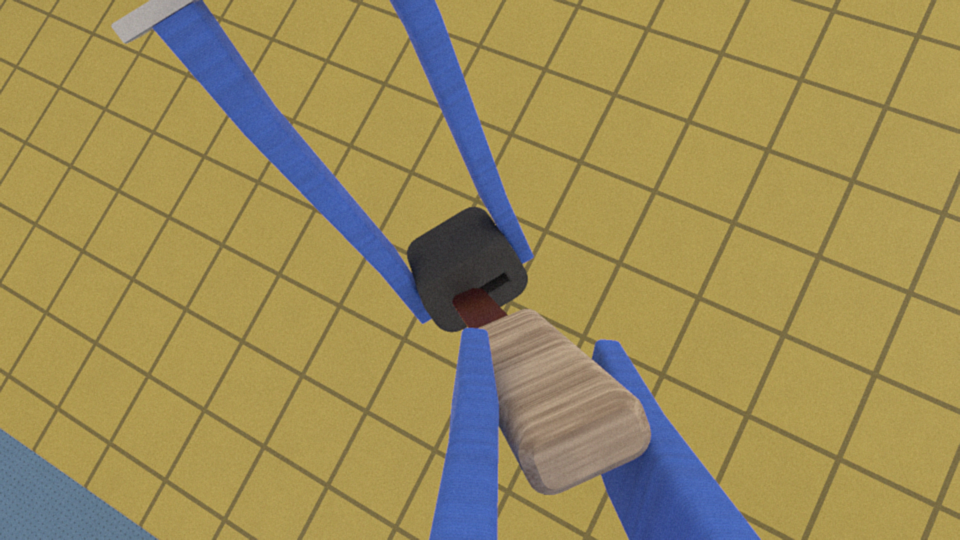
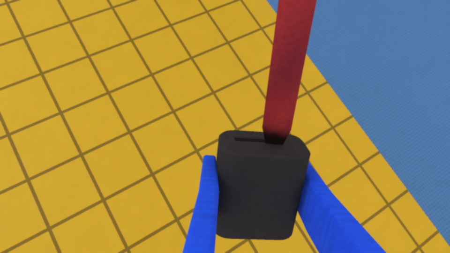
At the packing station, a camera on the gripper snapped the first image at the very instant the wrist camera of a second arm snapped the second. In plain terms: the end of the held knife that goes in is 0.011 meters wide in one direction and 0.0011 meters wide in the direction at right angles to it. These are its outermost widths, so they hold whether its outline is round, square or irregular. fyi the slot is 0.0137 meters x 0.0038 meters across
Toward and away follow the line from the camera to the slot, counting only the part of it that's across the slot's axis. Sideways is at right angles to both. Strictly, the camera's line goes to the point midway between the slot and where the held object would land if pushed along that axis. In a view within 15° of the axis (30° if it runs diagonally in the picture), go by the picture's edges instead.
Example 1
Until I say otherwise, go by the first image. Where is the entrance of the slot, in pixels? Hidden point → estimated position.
[490, 287]
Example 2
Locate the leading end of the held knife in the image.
[464, 292]
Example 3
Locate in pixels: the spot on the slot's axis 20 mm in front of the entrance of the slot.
[505, 313]
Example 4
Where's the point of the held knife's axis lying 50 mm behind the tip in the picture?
[491, 326]
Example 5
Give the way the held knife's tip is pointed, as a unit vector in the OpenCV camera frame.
[-0.17, -0.15, 0.97]
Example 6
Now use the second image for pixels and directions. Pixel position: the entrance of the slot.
[251, 139]
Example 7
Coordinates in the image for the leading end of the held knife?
[274, 143]
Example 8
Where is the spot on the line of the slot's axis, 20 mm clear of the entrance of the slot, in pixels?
[258, 92]
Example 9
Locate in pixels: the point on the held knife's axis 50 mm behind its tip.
[294, 20]
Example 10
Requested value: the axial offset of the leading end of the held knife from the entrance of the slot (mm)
0.4 mm
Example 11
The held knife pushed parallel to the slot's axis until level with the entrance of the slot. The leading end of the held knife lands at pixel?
[273, 144]
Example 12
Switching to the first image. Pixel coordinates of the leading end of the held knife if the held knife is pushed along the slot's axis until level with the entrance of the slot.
[464, 291]
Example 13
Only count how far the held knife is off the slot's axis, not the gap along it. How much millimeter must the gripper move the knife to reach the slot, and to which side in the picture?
8.7 mm to the right
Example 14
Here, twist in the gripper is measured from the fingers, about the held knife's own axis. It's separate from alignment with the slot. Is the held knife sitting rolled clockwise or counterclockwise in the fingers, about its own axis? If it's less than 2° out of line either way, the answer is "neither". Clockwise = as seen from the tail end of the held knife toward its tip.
Counterclockwise
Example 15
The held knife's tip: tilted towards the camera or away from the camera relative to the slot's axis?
Away
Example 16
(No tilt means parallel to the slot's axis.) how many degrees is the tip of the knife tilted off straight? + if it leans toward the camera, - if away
-15°
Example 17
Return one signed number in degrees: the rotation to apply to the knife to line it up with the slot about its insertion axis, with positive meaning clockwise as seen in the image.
-10
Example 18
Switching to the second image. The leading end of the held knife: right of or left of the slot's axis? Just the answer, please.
Right
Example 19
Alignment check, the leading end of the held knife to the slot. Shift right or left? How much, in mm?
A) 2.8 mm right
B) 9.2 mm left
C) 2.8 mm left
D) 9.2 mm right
B
